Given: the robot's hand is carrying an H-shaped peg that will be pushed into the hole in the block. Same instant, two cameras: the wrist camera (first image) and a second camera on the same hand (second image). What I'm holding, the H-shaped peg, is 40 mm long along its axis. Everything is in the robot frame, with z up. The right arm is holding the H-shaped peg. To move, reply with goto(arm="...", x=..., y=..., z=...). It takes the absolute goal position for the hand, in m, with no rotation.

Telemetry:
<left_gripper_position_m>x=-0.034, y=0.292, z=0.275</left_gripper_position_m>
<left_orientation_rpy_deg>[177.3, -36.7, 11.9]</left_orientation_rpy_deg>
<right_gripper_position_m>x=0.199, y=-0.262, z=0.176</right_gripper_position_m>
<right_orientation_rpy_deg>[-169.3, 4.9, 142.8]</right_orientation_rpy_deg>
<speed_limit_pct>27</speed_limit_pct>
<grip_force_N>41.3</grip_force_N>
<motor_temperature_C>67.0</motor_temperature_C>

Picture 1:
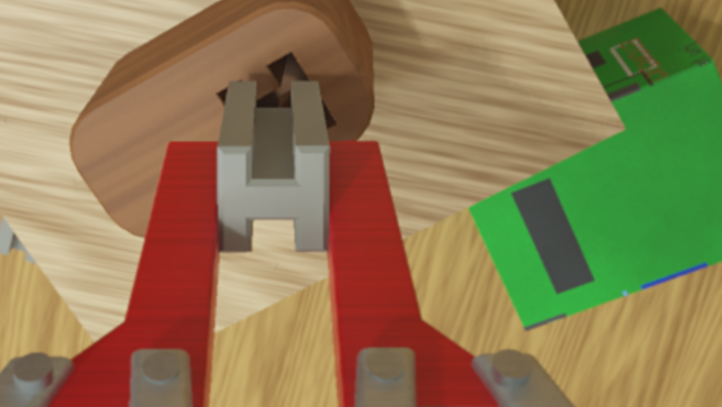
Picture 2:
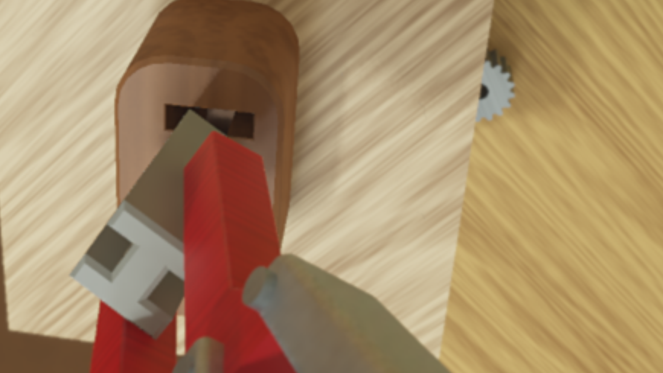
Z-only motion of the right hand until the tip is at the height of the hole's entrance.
goto(arm="right", x=0.199, y=-0.262, z=0.170)
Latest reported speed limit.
27%
